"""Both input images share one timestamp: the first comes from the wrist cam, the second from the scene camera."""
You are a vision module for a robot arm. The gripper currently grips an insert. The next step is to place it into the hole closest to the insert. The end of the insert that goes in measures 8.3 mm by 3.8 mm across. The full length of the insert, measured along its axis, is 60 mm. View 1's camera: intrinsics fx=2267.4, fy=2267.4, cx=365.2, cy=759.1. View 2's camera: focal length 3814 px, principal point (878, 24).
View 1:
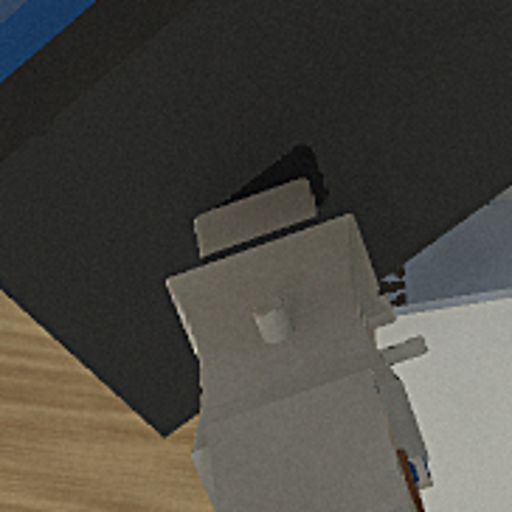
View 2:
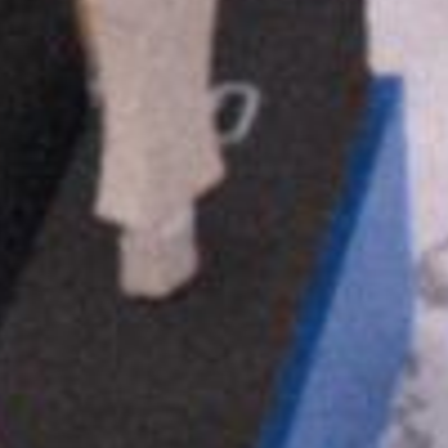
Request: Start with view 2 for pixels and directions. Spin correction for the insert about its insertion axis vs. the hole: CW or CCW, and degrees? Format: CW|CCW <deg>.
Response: CCW 22
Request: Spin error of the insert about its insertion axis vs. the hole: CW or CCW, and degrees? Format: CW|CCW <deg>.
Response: CW 22
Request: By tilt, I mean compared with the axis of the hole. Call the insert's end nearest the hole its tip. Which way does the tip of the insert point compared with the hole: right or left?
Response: Left
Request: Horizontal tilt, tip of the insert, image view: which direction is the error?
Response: Left
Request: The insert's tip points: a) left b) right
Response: a
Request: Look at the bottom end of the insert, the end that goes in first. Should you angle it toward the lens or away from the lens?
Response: away
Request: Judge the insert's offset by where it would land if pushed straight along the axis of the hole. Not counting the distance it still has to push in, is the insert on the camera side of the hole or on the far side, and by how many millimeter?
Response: On the camera side, 1.4 mm.
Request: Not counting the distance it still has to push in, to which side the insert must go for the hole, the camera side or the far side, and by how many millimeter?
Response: To the far side, 1.4 mm.
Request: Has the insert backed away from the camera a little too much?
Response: No
